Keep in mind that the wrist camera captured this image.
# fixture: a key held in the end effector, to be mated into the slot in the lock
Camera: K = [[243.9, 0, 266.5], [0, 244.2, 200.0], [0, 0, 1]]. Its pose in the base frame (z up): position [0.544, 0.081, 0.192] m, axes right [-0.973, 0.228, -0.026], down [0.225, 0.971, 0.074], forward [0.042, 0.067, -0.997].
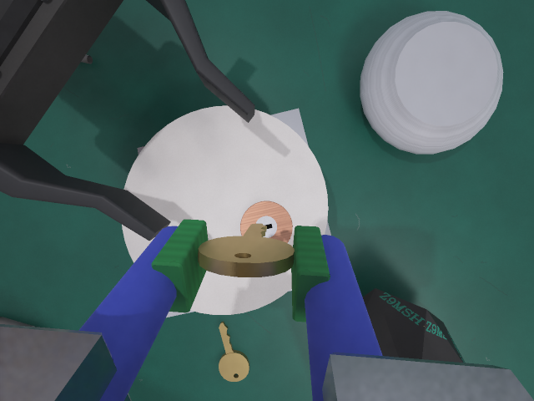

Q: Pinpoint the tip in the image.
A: (259, 226)
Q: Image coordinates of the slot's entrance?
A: (266, 227)
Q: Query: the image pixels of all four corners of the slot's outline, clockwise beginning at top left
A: (259, 226), (271, 223), (272, 227), (260, 230)
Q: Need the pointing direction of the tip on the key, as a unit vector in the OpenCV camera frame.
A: [0.06, -0.08, 0.99]
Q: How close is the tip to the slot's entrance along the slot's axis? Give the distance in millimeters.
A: Can't tell exactly when looking along the axis: about 27 to 42 mm. A look from the side would help.
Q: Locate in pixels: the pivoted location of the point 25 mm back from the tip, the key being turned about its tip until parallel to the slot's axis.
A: (252, 224)
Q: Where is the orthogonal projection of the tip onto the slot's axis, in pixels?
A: (259, 225)
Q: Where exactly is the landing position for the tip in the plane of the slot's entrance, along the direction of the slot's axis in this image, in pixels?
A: (266, 227)
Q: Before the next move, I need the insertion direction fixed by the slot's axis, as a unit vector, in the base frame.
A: [0.00, 0.20, -0.98]
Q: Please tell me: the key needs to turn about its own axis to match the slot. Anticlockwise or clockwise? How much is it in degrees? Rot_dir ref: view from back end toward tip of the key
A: Anticlockwise, 16.1°
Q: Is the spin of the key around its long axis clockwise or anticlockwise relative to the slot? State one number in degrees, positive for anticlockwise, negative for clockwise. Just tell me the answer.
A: -16.1
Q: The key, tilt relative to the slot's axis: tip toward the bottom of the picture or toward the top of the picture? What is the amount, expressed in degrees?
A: Up, 11.5°
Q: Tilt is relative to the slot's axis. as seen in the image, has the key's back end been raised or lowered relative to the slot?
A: it's been lowered.
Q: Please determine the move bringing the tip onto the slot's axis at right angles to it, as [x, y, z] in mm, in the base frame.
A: [0.1, 0.0, 0.0]
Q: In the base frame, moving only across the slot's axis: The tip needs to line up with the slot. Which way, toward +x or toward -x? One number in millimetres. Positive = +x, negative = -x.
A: 0.1
